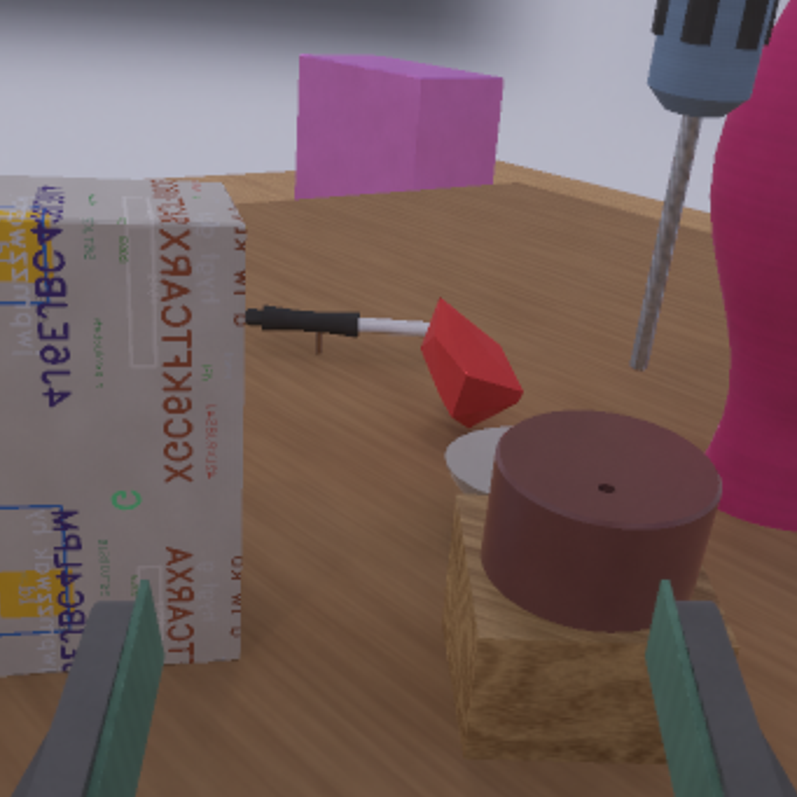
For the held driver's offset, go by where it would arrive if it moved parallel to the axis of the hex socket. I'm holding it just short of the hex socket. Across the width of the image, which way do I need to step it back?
To the left.
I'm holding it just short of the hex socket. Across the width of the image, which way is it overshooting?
To the right.
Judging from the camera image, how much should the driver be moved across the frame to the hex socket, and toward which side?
0.9 mm toward the left
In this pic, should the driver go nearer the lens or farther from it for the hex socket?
Farther
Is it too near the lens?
Yes
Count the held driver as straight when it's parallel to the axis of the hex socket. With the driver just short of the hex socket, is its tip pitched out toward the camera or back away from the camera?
Out toward the camera
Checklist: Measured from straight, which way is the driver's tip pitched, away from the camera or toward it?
The tip is pitched 2° toward the camera.
